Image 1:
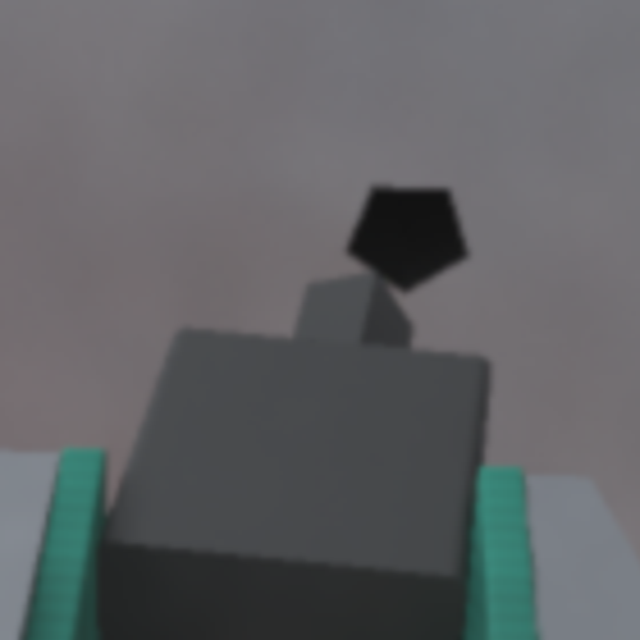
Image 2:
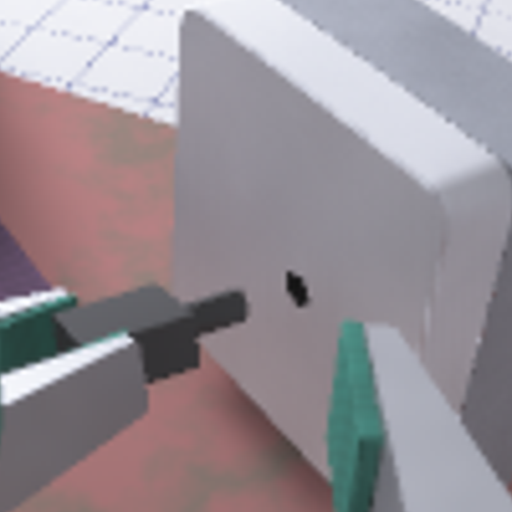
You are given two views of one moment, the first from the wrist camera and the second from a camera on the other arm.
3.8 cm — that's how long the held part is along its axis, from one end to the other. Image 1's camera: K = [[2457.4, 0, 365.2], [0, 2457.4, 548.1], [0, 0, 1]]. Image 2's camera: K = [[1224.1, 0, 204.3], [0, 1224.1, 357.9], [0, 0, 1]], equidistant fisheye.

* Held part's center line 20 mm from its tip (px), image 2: (154, 331)
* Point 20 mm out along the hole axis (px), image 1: (412, 386)
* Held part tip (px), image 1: (354, 317)
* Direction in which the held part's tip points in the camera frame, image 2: [0.89, -0.30, 0.35]
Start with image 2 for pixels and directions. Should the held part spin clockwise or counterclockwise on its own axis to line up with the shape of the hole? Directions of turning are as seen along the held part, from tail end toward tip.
Clockwise
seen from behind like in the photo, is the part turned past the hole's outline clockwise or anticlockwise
anticlockwise
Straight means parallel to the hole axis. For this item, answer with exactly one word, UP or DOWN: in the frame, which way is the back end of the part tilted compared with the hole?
UP
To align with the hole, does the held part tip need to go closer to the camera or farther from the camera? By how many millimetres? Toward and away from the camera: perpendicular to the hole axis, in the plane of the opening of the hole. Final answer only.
Closer, 3.0 mm
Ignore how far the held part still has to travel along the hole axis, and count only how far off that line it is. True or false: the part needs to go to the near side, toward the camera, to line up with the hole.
True
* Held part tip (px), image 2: (241, 303)
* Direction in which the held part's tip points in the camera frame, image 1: [0.10, -0.54, 0.84]
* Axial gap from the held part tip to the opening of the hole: 11.8 mm
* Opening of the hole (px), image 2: (297, 289)
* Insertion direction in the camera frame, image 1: [0.00, -0.56, 0.83]
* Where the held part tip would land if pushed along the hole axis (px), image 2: (287, 284)
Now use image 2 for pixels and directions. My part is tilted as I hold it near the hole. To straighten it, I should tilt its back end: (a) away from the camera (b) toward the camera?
b
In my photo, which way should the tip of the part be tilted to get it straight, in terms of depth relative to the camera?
Away from the camera
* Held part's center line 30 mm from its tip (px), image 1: (294, 573)
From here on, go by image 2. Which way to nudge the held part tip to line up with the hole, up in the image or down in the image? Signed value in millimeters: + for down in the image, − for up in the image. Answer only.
1.9
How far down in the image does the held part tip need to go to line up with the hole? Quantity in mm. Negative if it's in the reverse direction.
1.9
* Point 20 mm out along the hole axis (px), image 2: (217, 323)
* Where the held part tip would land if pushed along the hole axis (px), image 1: (355, 233)
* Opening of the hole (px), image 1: (408, 236)
